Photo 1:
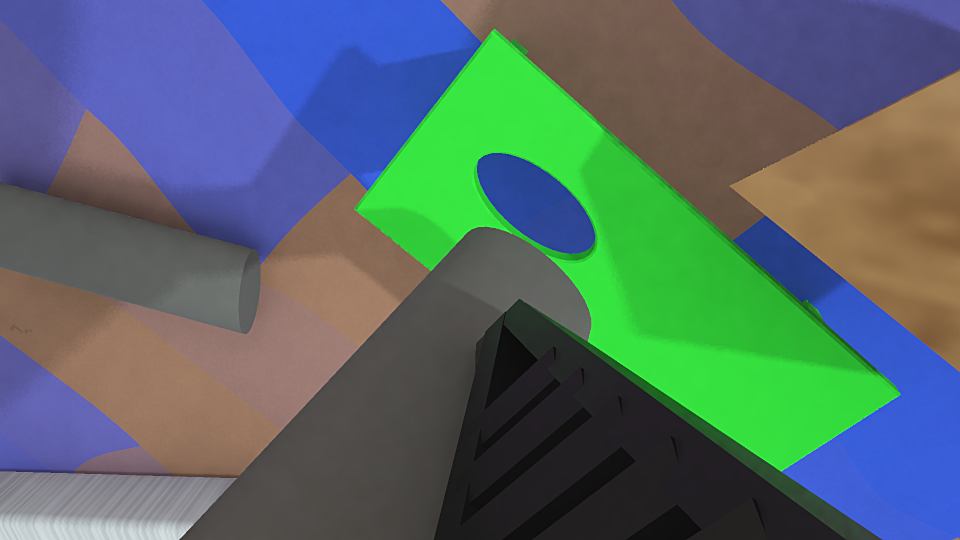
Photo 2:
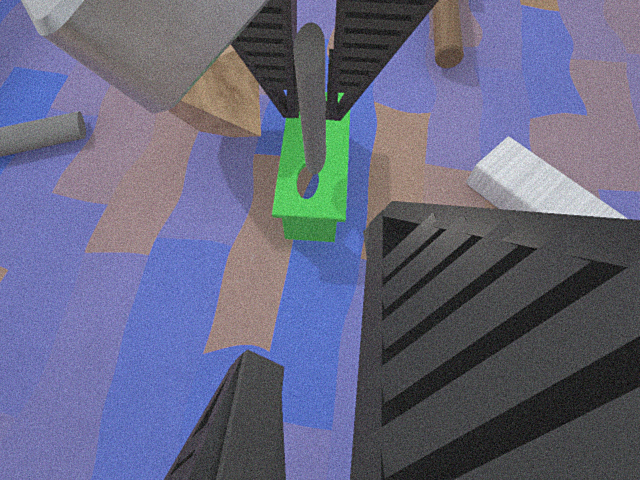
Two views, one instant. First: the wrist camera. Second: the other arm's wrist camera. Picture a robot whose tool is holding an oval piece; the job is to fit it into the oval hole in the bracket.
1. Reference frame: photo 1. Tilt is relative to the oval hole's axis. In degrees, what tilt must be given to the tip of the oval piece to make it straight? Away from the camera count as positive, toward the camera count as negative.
-5°

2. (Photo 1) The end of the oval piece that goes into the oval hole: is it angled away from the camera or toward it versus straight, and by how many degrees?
Away from the camera, 5°

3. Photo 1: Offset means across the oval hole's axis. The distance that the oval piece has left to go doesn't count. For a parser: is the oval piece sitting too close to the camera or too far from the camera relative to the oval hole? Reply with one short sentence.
It is too far from the camera.

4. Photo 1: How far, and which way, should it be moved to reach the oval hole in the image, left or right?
2 mm left

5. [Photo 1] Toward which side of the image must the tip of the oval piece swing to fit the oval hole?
Left
